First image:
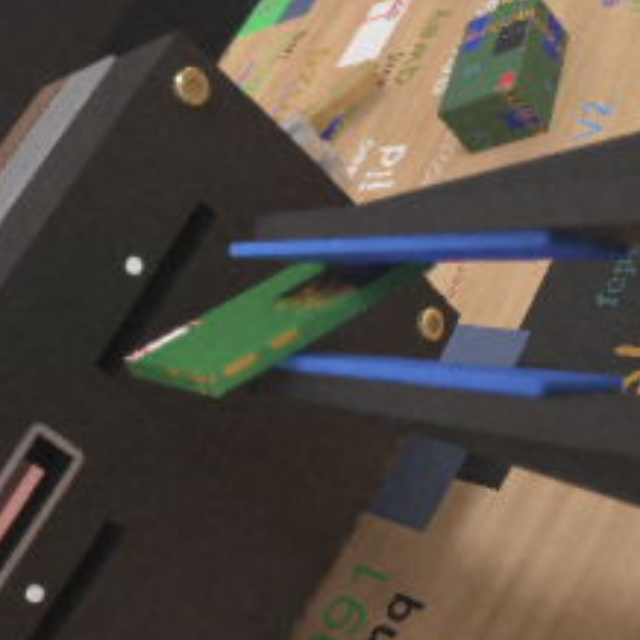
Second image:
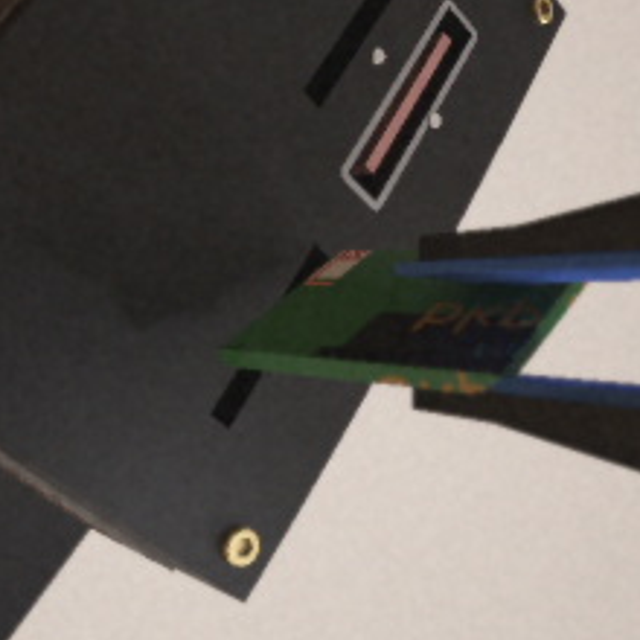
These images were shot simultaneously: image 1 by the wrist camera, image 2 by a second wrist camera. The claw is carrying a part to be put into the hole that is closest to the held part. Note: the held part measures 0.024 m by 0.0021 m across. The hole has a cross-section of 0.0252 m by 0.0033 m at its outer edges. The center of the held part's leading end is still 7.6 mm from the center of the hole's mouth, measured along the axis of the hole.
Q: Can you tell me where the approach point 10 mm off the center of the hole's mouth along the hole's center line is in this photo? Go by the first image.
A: (202, 287)
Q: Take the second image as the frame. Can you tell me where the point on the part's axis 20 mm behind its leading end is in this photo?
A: (443, 311)
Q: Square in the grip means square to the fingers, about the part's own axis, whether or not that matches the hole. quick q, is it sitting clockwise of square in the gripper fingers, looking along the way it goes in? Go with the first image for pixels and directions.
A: no
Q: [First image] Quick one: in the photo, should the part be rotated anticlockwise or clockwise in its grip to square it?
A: It should be rotated clockwise in its grip.
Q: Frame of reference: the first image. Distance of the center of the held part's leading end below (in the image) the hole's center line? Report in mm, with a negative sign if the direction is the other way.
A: 3.6
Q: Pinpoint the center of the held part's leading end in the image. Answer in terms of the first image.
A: (215, 318)
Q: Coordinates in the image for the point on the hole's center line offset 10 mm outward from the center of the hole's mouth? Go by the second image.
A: (324, 337)
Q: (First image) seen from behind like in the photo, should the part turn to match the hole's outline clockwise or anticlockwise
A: anticlockwise
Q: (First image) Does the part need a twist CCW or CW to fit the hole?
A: It needs a 26° twist CCW.
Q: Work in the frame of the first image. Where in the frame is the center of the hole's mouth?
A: (158, 287)
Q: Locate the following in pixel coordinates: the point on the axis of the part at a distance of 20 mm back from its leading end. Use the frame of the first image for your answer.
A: (278, 318)
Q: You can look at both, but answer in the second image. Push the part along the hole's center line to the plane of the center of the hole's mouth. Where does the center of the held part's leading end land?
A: (250, 303)
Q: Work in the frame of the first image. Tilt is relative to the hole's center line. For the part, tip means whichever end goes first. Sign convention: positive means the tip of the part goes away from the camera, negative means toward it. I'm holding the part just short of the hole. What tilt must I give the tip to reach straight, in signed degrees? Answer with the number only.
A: -15
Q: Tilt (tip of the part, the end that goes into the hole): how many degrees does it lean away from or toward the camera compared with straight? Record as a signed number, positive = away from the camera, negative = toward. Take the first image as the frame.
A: 15°
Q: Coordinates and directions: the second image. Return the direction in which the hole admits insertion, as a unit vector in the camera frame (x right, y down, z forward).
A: [-0.50, -0.02, 0.86]
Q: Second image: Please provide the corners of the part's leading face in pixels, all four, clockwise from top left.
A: (216, 348), (343, 249), (347, 265), (222, 365)
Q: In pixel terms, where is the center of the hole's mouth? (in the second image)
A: (273, 334)
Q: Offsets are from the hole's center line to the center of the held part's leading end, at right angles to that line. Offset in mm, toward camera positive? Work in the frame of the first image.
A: -3.4 mm
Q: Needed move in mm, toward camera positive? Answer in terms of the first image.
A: 3.4 mm
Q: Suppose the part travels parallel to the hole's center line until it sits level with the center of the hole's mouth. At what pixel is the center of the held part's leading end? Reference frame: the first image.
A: (181, 317)
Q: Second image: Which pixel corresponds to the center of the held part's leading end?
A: (287, 303)
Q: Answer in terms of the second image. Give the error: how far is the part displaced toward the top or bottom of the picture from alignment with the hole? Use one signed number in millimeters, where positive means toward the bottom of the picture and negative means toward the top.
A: -3.6 mm
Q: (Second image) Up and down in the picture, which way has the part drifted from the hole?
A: Up
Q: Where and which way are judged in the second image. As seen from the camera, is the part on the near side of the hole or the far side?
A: near
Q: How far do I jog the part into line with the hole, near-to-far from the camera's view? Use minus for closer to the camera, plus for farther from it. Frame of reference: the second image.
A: +3.5 mm
